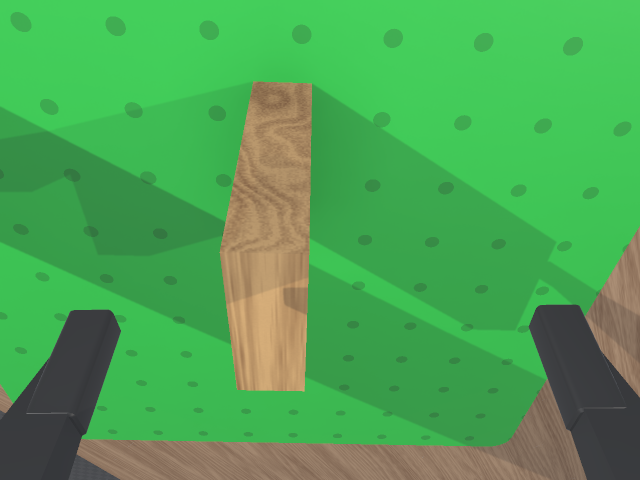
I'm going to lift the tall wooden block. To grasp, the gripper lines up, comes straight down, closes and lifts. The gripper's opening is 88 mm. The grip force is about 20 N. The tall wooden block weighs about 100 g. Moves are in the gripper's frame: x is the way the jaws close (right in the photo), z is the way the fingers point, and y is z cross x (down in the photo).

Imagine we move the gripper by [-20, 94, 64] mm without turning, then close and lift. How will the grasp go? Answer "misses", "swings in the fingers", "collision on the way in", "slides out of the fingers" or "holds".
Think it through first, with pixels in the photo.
Open fingertips: [173, 342] and [380, 340]
Their height above the table: 71 mm
Way in: clear.
Between the pads: nothing. They close 9 mm to the side of it.
Answer: misses

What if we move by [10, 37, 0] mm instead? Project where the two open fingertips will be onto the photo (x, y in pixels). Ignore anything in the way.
[196, 410] and [533, 407]

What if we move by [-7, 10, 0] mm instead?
[101, 349] and [489, 345]

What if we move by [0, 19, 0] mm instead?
[139, 370] and [511, 366]
